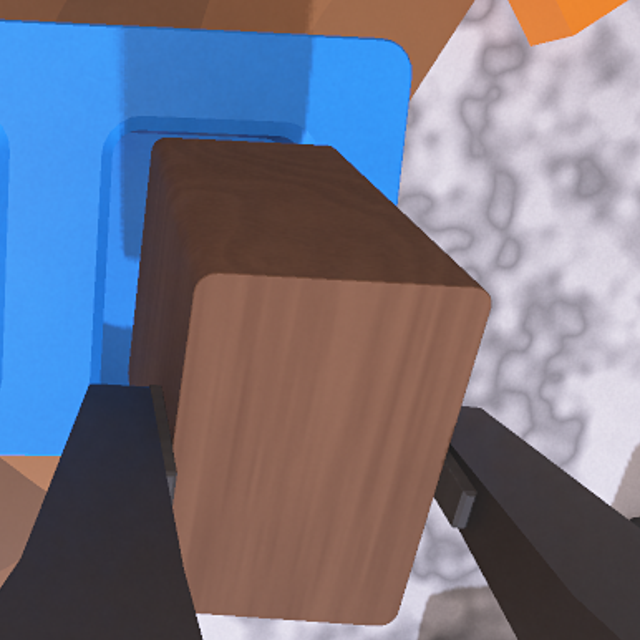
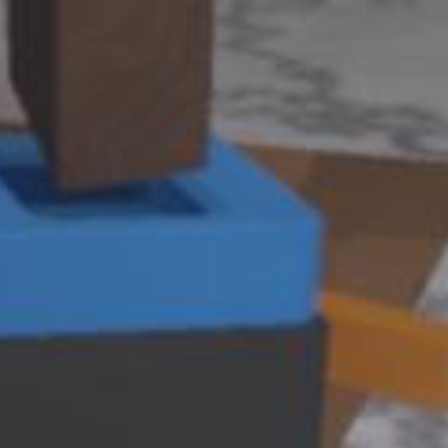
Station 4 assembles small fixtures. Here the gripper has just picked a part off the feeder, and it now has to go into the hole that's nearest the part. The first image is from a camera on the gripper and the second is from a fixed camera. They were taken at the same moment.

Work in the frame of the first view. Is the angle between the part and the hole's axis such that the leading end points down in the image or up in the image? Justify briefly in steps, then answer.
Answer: Leading end at [226, 273]
50 mm back along its center line: [304, 466]
If it were straight, that would be at [387, 328]
The difference has a component of 159.8 px down in the image
At about 10.71 px/mm, that's 159.8 / 10.71 = 14.9 mm
Its tail end leans asin(14.9 / 50) = 17° that way, so its leading end points up in the image
Answer: Up

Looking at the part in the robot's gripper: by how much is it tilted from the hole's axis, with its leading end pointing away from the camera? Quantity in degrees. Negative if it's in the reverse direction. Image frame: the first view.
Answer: +1

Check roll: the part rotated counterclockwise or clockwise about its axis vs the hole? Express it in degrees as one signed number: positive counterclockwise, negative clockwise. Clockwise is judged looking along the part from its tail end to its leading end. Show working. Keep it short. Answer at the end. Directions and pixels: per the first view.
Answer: Across its leading end, its midline runs from [138, 268] to [314, 277]
Matched to the hole, that would run from [138, 268] to [314, 277]
So it's rolled about 0°
Answer: 0

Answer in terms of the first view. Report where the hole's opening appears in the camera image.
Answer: [202, 273]

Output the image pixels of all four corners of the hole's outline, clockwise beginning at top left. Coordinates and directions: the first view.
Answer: [116, 128], [309, 136], [283, 408], [100, 404]

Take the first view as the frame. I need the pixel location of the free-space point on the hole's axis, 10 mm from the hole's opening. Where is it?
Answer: [221, 280]

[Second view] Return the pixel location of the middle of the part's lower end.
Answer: [105, 121]

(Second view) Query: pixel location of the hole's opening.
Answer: [100, 181]

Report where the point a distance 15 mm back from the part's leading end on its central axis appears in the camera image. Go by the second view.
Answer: [106, 35]

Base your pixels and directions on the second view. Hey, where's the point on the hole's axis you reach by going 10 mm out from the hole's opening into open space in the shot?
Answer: [102, 120]

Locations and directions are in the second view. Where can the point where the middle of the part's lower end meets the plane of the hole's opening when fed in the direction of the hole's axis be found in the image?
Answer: [103, 180]

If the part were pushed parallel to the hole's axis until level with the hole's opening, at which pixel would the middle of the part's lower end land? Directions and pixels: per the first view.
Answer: [208, 266]
